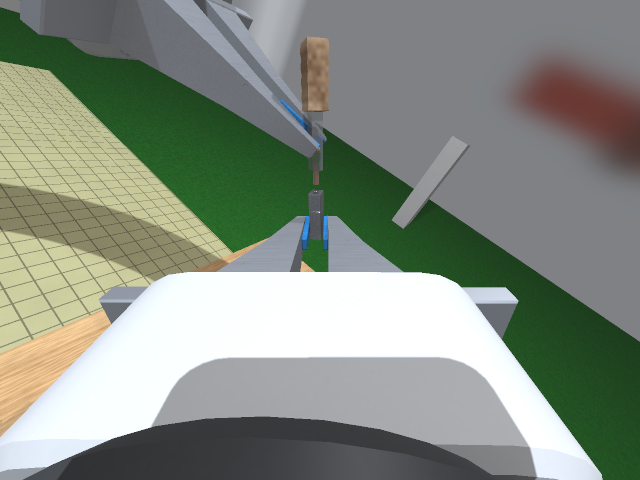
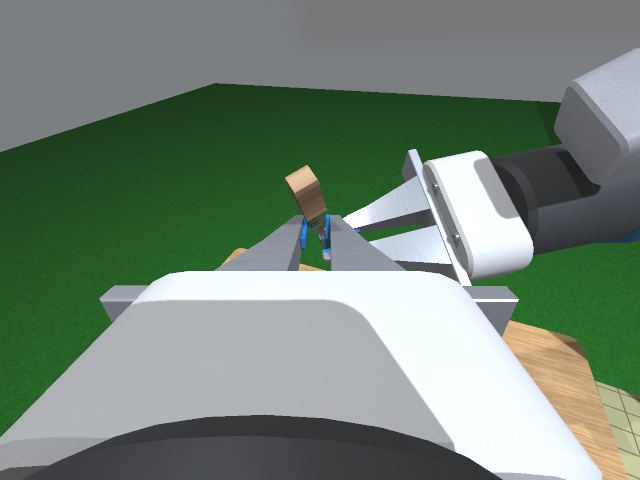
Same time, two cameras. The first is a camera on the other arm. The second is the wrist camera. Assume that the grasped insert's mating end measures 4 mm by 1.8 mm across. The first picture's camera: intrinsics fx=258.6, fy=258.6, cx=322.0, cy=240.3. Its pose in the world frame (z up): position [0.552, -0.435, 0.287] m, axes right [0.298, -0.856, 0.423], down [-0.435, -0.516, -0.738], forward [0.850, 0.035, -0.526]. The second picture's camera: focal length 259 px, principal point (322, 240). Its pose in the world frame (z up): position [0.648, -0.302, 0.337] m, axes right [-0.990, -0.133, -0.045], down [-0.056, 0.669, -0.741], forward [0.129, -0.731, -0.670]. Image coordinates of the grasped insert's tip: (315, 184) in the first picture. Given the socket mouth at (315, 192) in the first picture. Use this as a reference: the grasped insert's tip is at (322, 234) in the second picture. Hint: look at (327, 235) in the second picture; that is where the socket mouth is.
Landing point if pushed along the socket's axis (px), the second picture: (322, 236)
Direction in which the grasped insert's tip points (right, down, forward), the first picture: [0.00, 0.91, 0.41]
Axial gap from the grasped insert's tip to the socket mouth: 3 mm
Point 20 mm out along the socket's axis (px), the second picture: (326, 220)
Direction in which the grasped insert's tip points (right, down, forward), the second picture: [0.15, 0.36, 0.92]
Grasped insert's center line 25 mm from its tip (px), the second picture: (315, 214)

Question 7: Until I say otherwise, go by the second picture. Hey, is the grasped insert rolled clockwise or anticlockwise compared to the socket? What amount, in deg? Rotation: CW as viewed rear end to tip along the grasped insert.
Unclear from this view: somewhere between 23 degrees anticlockwise and 58 degrees anticlockwise. I'd look again from closer, or from another side.

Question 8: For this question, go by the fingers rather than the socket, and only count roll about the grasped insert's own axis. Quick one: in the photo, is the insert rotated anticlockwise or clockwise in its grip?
It's rotated anticlockwise in its grip.

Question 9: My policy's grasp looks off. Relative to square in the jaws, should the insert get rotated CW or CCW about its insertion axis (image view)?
CW
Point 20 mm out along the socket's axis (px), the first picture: (314, 148)

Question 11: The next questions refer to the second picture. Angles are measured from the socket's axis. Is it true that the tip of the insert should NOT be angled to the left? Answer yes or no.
no

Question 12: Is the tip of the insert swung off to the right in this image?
Yes.
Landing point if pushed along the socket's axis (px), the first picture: (315, 190)
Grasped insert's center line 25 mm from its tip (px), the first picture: (315, 127)

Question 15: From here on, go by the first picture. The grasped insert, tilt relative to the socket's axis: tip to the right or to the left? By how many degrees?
Left, 1 degree

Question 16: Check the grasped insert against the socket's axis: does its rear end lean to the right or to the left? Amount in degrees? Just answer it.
Right, 1 degree
